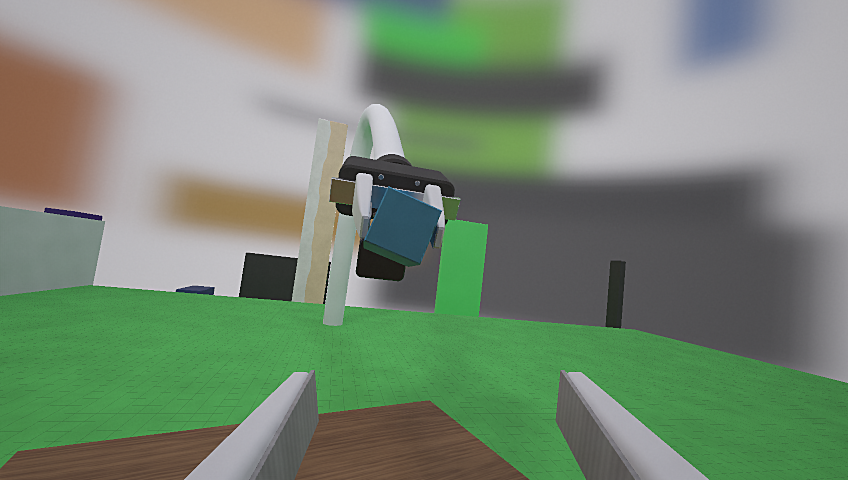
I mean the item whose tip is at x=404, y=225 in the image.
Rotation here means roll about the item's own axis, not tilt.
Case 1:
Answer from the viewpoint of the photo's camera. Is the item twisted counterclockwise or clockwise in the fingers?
Clockwise
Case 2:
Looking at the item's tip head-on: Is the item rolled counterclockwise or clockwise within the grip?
Clockwise
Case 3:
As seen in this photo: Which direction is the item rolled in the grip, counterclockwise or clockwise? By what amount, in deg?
16° clockwise
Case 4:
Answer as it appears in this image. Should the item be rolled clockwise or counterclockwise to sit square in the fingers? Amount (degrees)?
16° counterclockwise
